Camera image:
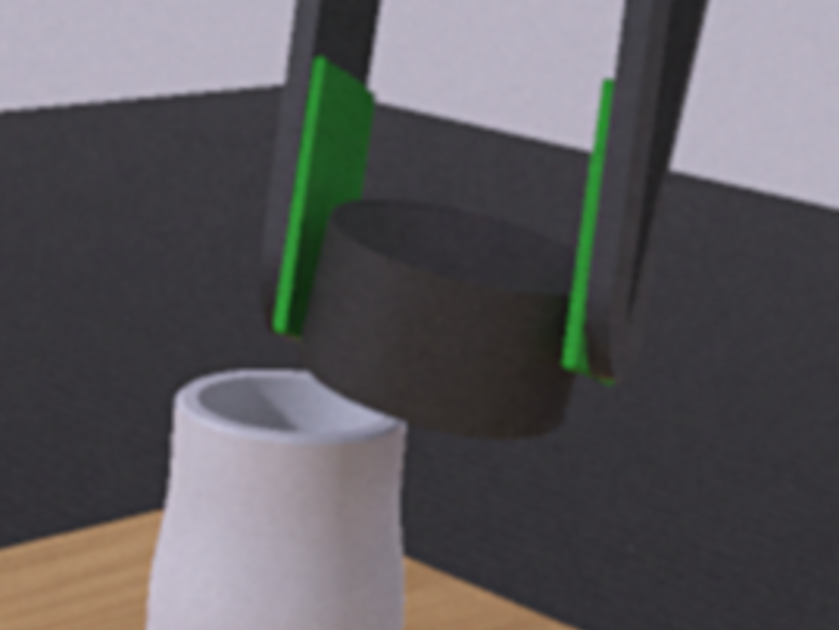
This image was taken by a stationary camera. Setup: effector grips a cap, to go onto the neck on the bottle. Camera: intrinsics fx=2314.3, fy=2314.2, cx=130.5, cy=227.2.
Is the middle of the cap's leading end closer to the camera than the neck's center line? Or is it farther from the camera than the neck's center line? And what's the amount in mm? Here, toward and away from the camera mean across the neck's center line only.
Closer, 21.4 mm

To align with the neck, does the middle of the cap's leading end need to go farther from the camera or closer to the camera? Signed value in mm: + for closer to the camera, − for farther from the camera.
-21.4

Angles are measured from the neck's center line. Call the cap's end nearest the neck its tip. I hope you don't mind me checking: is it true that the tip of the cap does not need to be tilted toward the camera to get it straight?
No

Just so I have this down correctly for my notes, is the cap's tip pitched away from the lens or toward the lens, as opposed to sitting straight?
Away

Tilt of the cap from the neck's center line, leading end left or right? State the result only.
Left

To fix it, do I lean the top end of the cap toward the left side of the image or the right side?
Left side
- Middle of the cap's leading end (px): (430, 384)
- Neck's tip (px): (291, 403)
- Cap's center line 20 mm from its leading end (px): (464, 248)
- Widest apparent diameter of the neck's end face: 221 px
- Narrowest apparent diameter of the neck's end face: 65 px
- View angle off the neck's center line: 73 deg
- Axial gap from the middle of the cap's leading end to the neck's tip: 11.1 mm
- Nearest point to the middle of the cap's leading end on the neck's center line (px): (296, 331)
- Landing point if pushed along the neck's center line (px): (423, 460)
